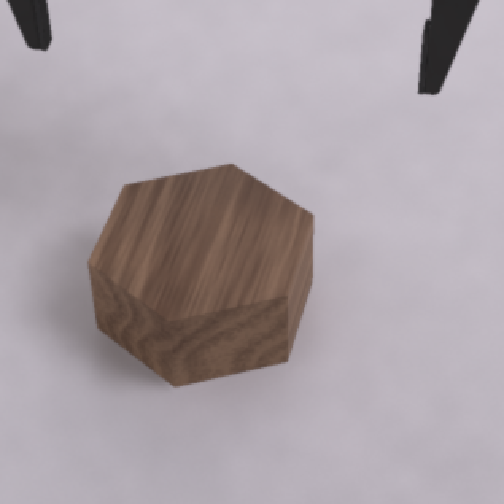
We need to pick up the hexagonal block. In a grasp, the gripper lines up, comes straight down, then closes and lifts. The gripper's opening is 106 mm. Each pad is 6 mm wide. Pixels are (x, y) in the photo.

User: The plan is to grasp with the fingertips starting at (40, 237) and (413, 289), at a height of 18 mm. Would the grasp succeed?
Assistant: Yes
